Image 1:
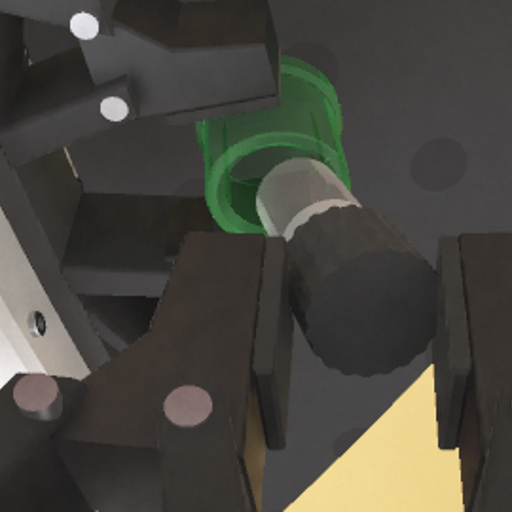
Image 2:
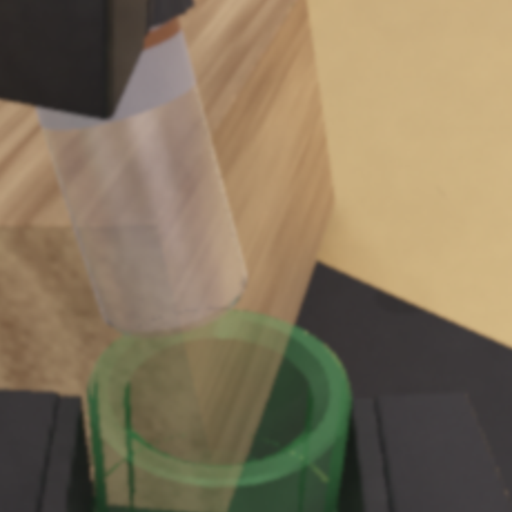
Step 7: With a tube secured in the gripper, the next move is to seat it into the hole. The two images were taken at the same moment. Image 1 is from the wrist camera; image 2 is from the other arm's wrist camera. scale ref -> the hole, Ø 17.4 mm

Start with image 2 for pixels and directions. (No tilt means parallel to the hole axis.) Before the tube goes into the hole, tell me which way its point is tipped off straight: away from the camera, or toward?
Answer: Toward

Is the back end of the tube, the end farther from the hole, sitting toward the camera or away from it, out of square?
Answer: Away from it

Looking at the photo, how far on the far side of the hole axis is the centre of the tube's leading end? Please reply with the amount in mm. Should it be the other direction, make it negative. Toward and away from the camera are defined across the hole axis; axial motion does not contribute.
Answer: +3.4

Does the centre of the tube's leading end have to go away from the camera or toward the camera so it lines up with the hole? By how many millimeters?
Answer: toward, 3.4 mm

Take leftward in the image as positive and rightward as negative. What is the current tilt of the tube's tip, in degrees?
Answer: -15°

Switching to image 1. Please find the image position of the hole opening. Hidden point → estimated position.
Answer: (278, 193)

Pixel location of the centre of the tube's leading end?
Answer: (297, 197)

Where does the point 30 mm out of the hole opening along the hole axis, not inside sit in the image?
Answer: (298, 326)

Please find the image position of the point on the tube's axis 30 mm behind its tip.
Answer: (352, 279)

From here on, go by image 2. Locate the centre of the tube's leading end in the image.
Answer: (177, 303)

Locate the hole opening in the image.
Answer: (219, 386)

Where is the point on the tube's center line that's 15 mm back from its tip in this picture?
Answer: (131, 148)

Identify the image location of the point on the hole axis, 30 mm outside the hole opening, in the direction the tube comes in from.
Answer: (226, 85)

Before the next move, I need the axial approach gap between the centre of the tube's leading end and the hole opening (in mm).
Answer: 6.9 mm

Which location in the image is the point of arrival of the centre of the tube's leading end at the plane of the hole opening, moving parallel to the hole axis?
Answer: (177, 361)

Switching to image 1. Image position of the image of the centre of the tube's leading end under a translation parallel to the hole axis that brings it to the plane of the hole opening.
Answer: (293, 170)

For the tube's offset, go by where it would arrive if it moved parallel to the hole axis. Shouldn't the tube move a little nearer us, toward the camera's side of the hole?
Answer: No
